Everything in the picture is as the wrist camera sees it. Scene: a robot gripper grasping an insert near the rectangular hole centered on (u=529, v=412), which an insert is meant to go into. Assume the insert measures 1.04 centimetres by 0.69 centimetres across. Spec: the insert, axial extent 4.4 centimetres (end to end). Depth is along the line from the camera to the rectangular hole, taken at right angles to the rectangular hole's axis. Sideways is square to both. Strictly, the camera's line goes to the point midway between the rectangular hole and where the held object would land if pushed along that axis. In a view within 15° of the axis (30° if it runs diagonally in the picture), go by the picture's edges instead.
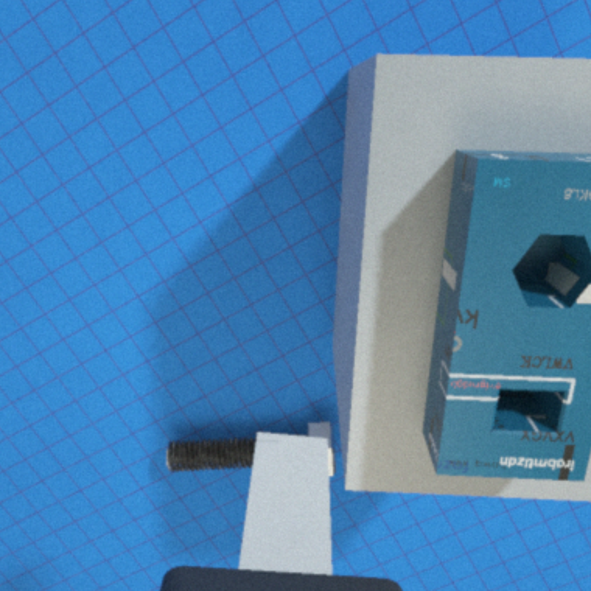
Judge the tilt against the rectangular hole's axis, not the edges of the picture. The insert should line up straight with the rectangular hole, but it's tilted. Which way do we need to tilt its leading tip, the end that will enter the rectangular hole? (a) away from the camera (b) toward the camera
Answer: a
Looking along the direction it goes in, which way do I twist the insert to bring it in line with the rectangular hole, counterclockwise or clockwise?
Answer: Twist it 3° counterclockwise.
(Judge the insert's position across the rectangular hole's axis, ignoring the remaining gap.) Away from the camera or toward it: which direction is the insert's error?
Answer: Toward the camera.
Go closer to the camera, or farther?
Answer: Farther.
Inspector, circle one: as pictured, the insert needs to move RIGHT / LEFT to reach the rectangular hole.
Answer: Right
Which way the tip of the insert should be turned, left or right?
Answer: It should be turned to the left.
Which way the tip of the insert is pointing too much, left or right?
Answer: It points too much to the right.
